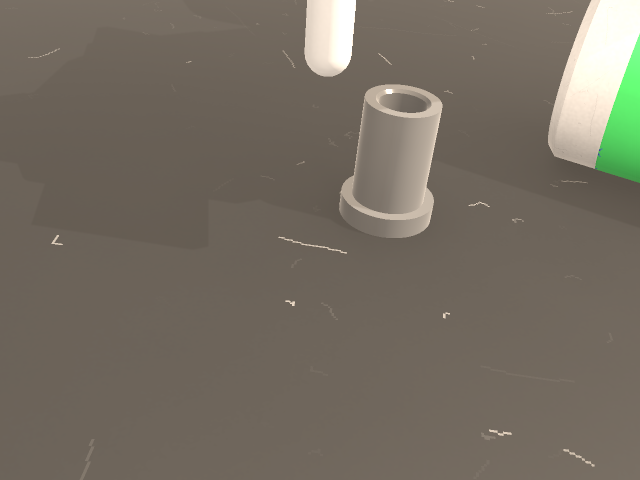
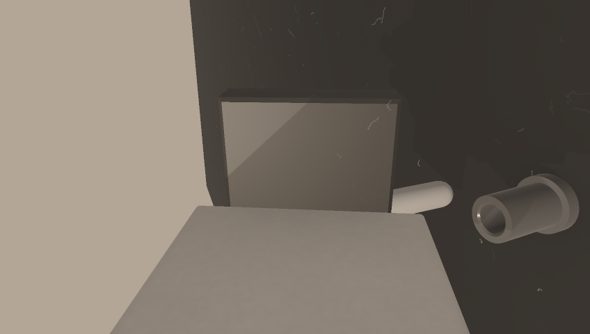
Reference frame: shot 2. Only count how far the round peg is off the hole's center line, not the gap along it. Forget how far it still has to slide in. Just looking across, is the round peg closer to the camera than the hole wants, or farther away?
farther away

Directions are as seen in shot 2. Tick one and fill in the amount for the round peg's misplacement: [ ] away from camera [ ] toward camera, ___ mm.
Away from camera, 9.0 mm

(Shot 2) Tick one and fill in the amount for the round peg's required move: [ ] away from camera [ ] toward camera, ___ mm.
Toward camera, 9.0 mm

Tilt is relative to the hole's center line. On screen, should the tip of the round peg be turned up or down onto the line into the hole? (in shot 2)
up

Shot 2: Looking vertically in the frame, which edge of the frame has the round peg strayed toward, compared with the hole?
The top edge
